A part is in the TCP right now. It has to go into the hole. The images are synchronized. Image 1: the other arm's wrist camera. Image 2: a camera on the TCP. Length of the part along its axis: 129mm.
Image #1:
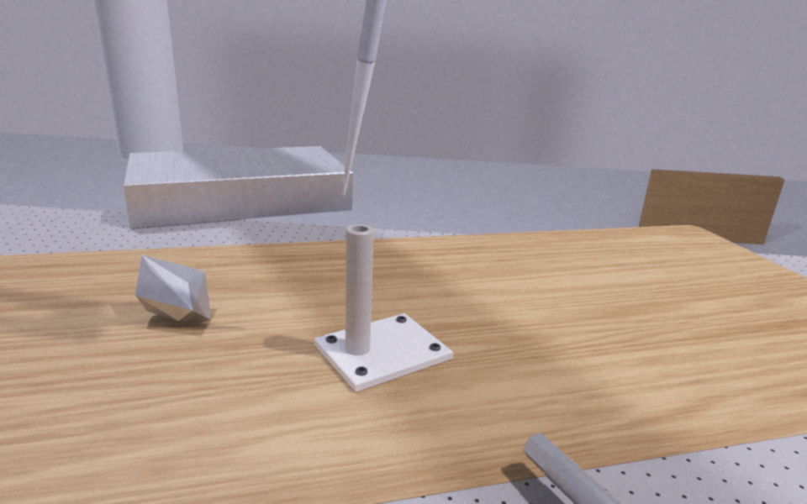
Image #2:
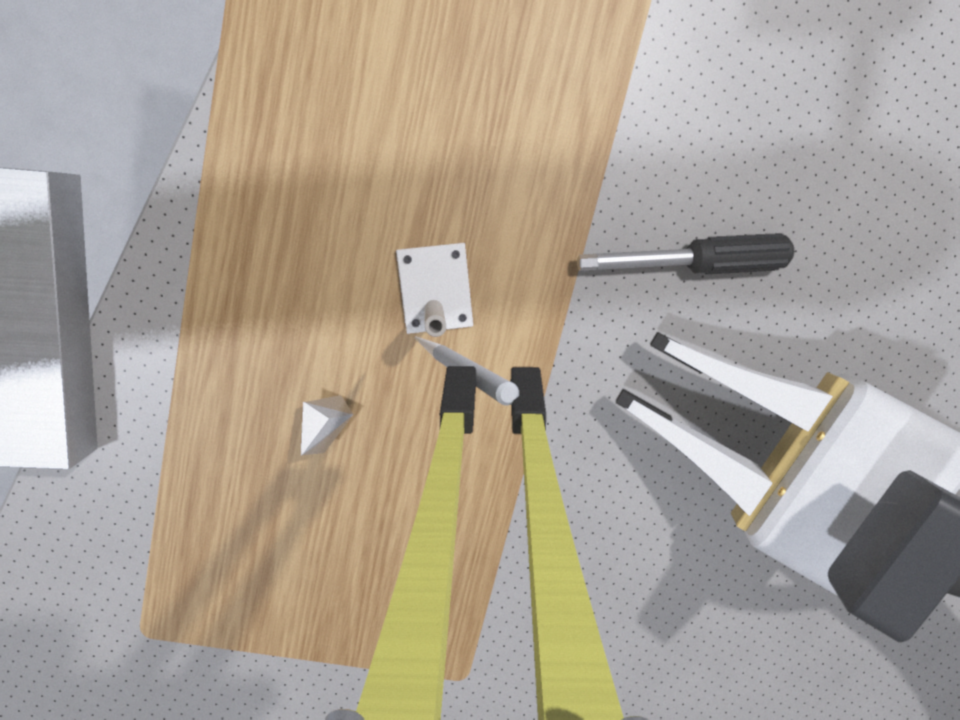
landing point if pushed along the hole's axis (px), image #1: (343, 221)
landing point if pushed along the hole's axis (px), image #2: (416, 333)
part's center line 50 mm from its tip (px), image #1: (365, 62)

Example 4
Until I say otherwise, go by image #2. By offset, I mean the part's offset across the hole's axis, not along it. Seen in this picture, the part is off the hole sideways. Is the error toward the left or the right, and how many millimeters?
Toward the left, 9.4 mm

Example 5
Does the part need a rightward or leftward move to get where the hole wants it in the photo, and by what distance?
Rightward, 9.4 mm
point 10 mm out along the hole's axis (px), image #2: (436, 330)
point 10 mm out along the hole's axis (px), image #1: (360, 203)

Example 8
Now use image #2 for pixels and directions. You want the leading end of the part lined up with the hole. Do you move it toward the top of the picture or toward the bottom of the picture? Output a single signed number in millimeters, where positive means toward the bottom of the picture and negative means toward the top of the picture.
-3.2

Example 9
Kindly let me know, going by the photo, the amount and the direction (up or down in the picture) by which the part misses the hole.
Down, 3.2 mm

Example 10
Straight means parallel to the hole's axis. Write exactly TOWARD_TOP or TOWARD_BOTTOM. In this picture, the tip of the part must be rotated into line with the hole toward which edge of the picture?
TOWARD_TOP

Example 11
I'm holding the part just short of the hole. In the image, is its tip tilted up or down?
Down
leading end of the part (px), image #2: (415, 337)
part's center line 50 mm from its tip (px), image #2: (440, 352)
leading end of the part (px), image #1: (343, 194)
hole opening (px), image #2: (435, 326)

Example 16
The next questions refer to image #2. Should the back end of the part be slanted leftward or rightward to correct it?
It should be slanted leftward.

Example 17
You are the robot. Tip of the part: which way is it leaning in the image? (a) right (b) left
b
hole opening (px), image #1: (359, 228)
